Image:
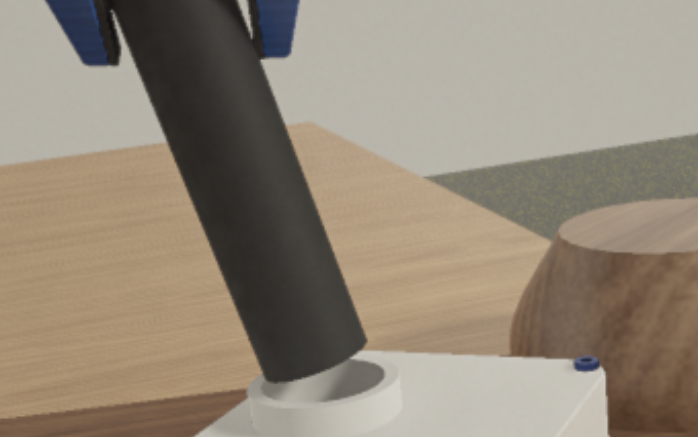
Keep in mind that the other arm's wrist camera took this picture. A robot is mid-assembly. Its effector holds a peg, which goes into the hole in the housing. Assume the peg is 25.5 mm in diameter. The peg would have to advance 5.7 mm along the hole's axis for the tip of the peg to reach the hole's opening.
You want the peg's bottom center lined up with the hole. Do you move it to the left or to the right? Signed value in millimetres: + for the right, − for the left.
+1
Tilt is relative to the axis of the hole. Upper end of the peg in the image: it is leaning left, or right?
left
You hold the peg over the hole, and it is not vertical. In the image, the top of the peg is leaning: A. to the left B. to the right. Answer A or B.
A
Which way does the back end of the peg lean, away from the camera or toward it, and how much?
Away from the camera, 2.7 degrees.
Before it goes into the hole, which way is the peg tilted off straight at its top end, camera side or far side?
Far side
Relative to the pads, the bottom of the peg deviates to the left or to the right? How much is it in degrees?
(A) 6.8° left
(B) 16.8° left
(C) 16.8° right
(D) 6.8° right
C
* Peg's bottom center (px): (316, 358)
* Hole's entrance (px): (323, 380)
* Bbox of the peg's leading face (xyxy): [264, 335, 367, 383]
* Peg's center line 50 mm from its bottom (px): (235, 155)
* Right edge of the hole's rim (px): (385, 372)
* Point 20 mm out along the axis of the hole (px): (312, 298)
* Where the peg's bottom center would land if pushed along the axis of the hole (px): (319, 381)
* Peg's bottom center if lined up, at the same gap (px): (320, 357)
